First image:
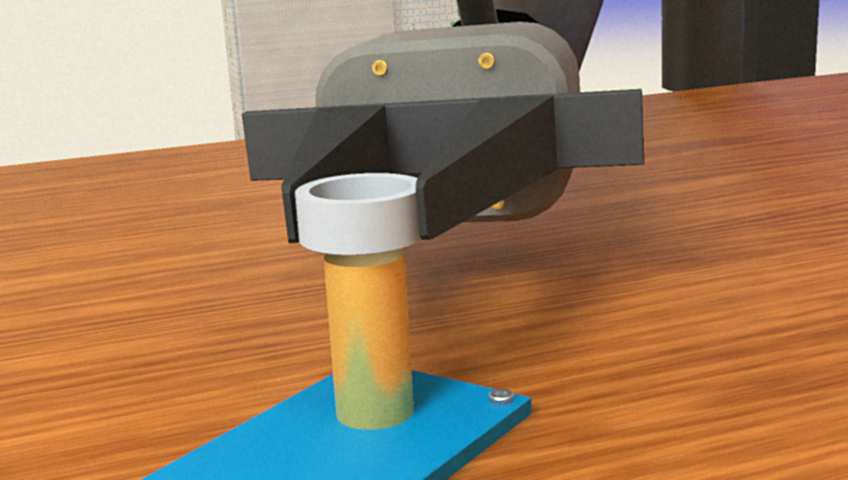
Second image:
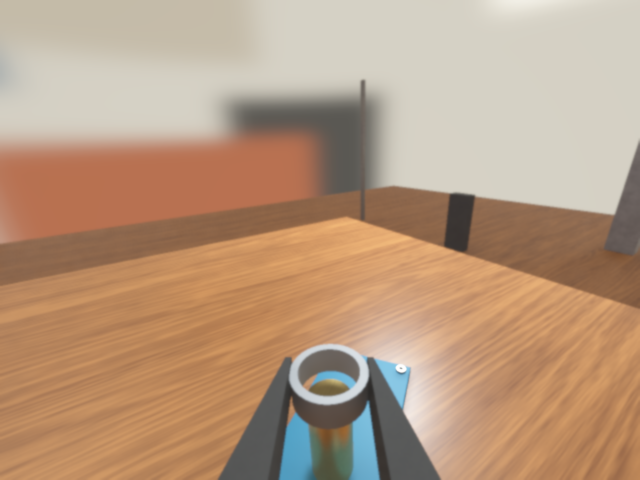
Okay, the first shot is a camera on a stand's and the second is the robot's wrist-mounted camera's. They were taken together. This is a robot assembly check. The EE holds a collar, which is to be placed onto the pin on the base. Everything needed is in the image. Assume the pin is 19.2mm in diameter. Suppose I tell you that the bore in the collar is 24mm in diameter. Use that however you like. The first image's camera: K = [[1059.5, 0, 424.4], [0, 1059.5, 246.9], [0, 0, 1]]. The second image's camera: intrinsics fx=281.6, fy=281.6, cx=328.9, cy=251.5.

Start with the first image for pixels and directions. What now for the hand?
Shift the collar 2 mm toward the viewer. Then slide it straight on.
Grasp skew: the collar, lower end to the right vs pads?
no
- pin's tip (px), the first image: (364, 254)
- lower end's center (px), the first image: (363, 236)
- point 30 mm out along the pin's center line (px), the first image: (355, 129)
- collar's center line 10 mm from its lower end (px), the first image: (360, 196)
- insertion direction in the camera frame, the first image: [0.05, 0.96, 0.28]
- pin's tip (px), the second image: (329, 397)
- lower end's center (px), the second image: (330, 393)
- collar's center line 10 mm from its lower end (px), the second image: (329, 374)
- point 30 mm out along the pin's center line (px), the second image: (325, 336)
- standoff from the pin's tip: 4 mm
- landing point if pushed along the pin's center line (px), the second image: (330, 401)
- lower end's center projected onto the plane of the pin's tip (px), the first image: (364, 252)
